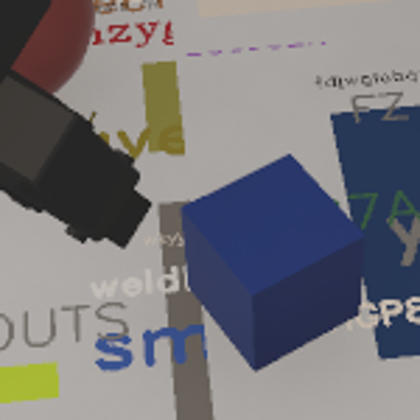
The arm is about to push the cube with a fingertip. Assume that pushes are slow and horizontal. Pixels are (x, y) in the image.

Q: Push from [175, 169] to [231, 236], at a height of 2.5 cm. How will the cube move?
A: It slides, and turns counterclockwise by about 40° (seen from above).
